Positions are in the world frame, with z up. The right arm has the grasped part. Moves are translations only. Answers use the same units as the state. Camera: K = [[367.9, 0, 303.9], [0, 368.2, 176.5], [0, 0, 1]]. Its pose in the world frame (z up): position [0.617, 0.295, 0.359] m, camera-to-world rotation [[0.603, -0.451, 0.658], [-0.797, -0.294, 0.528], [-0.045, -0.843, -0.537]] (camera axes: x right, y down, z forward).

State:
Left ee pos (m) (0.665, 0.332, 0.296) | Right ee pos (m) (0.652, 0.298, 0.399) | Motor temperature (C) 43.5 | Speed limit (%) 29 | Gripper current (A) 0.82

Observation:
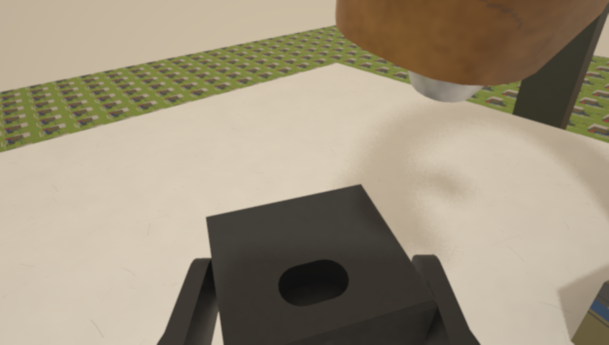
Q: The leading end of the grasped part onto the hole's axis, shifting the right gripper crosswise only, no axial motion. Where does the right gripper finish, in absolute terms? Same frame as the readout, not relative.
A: (0.645, 0.311, 0.400)

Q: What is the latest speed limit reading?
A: 29%
